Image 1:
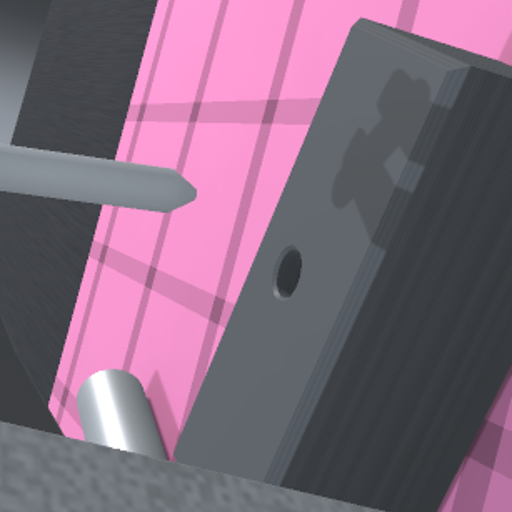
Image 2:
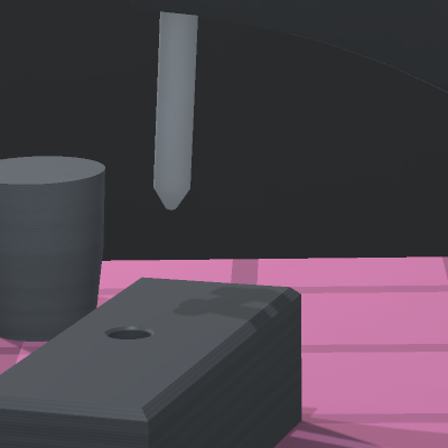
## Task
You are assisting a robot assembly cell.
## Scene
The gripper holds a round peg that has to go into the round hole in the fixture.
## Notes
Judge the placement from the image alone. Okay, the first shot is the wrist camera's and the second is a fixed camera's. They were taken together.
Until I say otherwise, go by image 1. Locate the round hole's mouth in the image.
[286, 272]
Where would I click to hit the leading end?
[194, 194]
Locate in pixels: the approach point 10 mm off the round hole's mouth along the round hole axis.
[225, 256]
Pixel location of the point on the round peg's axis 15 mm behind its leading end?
[92, 180]
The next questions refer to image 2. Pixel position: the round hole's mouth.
[129, 332]
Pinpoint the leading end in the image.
[171, 208]
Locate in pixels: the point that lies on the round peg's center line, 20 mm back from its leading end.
[175, 95]
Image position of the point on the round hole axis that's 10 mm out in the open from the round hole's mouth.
[128, 275]
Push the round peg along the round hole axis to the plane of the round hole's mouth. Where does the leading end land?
[173, 321]
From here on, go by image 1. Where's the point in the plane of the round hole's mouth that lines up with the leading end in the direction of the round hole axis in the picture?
[322, 229]
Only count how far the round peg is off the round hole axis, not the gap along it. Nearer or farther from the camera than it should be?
nearer
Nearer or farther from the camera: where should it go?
farther
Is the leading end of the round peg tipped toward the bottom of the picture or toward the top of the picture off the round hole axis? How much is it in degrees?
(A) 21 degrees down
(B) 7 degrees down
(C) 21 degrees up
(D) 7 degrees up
D
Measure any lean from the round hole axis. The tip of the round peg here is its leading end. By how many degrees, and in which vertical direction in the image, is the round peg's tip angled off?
7° up
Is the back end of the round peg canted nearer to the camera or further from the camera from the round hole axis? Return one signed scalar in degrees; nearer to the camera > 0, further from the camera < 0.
4
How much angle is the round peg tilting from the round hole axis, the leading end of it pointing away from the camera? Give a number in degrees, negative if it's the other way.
4
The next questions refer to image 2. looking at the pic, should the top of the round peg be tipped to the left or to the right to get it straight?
left
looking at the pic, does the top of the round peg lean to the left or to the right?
right
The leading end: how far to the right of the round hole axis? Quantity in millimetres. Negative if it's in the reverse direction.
7
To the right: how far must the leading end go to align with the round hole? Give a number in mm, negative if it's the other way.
-7
